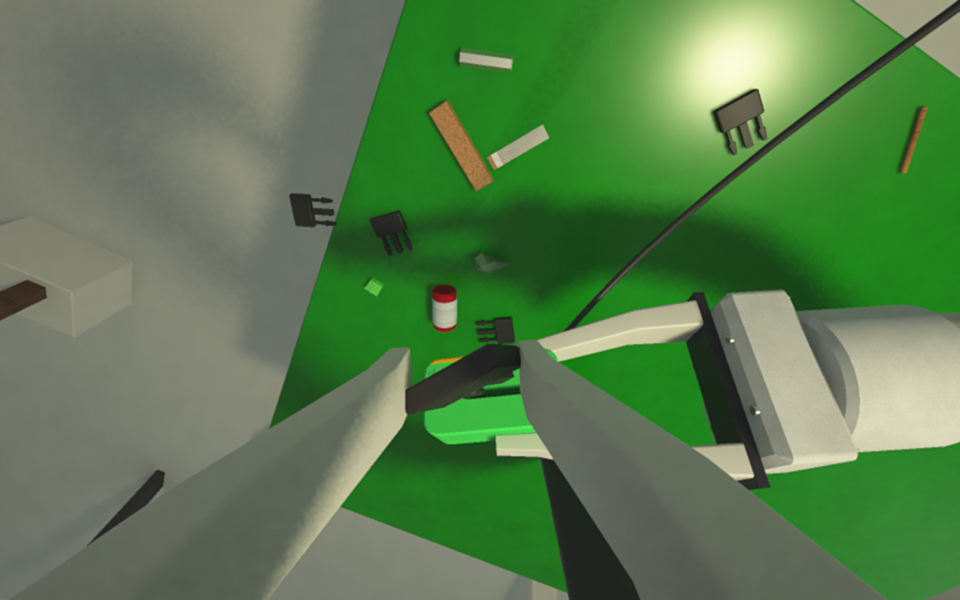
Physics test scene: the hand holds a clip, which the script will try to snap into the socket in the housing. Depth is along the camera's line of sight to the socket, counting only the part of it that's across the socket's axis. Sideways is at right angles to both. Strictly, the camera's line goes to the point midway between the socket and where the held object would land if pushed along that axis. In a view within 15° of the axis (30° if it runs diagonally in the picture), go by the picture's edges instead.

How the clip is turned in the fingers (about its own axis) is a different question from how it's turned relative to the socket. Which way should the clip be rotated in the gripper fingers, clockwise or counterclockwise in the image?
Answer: Clockwise

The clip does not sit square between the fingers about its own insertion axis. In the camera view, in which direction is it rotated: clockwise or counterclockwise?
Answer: Counterclockwise

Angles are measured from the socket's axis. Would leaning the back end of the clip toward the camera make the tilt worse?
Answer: Yes

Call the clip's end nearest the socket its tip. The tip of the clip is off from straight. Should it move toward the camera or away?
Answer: toward

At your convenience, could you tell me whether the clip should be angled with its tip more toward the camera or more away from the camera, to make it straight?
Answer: Toward

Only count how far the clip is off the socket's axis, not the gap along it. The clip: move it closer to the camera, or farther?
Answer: Farther

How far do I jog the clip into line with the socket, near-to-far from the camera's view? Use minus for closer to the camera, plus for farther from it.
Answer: +5.7 mm

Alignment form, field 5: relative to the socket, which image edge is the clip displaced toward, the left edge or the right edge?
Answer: Right edge

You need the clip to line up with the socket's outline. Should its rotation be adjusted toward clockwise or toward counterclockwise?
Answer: It should be adjusted toward clockwise.

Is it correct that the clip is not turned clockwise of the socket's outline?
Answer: Yes

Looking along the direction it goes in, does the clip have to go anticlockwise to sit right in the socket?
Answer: No

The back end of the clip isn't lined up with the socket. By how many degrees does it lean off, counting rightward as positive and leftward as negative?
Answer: -23°

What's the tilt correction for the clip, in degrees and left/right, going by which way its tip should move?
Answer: 23° left

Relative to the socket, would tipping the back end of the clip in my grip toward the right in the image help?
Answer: Yes
